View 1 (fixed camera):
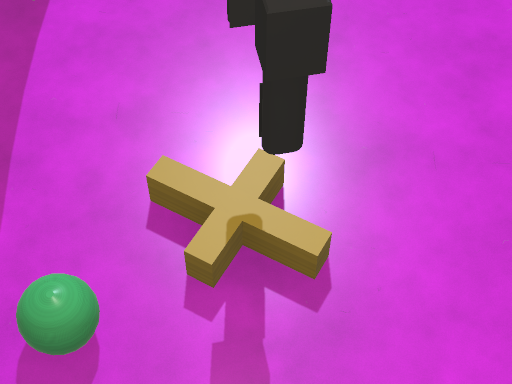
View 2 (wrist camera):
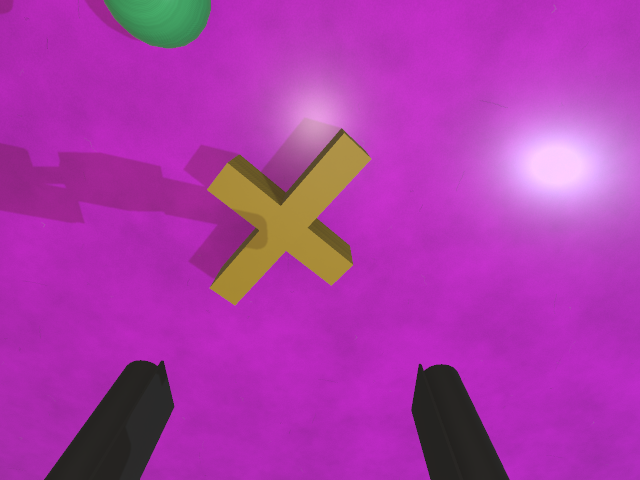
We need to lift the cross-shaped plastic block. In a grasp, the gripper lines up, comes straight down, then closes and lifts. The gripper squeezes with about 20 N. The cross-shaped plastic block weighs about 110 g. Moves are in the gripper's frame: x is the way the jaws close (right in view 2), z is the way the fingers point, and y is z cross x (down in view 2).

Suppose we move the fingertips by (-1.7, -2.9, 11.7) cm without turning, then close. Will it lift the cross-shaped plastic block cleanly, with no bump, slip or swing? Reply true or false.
true
